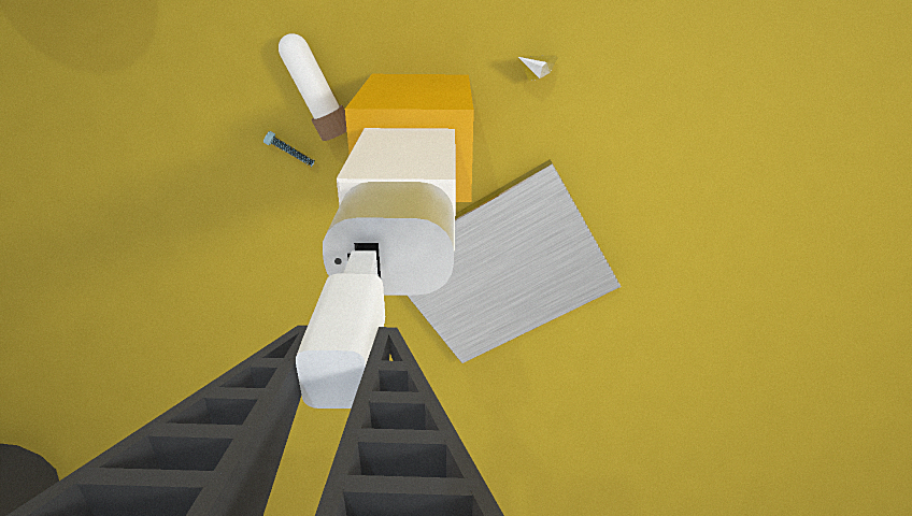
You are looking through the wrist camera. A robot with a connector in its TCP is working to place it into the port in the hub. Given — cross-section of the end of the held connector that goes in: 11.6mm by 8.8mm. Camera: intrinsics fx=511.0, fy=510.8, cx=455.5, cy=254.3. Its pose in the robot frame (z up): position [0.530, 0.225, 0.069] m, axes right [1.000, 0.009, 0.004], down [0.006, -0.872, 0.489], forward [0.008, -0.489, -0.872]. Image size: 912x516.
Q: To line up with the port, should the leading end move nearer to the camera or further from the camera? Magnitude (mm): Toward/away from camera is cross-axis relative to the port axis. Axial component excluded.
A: 0 mm

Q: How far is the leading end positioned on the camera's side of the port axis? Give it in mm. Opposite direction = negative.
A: 0

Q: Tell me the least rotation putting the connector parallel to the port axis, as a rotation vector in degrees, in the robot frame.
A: [0, 0, 0]

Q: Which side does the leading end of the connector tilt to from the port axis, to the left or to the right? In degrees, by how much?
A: 0.0°

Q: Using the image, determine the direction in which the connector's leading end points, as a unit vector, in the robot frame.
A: [0.00, 0.00, -1.00]

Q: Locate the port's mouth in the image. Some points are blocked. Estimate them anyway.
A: [367, 261]

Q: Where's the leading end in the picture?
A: [365, 268]

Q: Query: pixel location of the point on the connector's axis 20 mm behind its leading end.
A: [353, 310]

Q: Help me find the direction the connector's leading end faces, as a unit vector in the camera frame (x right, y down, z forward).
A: [0.00, -0.49, 0.87]

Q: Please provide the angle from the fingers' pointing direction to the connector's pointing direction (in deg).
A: 1.8°

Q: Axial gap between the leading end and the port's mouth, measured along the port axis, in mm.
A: 4 mm

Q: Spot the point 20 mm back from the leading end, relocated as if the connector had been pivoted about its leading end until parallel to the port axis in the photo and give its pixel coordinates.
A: [353, 310]

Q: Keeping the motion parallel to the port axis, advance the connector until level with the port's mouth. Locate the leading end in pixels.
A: [367, 261]
